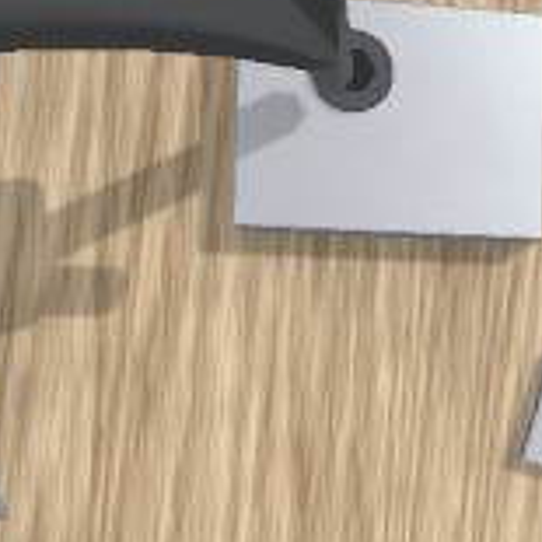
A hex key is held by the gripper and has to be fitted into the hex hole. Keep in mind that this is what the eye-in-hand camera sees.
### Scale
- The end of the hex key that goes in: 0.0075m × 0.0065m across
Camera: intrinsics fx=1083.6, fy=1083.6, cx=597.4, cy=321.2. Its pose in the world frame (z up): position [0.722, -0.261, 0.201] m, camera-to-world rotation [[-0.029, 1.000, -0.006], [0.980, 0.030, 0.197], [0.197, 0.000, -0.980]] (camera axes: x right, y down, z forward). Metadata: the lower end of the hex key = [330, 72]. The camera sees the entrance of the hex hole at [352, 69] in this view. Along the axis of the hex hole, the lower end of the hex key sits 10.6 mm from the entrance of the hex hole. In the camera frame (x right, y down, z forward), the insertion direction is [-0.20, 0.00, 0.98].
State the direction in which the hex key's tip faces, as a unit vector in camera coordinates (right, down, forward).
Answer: [-0.20, 0.00, 0.98]

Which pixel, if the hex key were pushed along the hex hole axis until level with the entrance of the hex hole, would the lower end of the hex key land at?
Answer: [333, 86]

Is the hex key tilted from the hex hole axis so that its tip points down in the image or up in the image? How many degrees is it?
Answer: Can't tell exactly from this view: probably between 25° up and 22° down. I'd look again from closer, or from another side.

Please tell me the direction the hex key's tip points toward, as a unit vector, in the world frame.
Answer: [0.00, 0.00, -1.00]

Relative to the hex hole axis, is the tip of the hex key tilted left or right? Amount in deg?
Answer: Hard to tell from this view: probably between 38° left and 8° right. A closer look or another angle would help.

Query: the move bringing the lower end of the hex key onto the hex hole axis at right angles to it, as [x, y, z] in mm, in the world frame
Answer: [-3.1, 3.1, 0.0]

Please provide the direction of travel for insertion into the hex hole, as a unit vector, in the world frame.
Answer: [0.00, 0.00, -1.00]

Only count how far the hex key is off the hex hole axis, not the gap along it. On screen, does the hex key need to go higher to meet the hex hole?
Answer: Yes

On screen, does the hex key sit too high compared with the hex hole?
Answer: No

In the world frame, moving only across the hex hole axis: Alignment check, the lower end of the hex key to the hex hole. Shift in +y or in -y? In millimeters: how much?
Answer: 3.1 mm +y

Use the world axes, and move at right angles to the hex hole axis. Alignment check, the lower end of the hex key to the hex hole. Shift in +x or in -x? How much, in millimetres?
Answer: 3.1 mm -x

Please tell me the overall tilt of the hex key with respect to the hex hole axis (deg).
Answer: 0
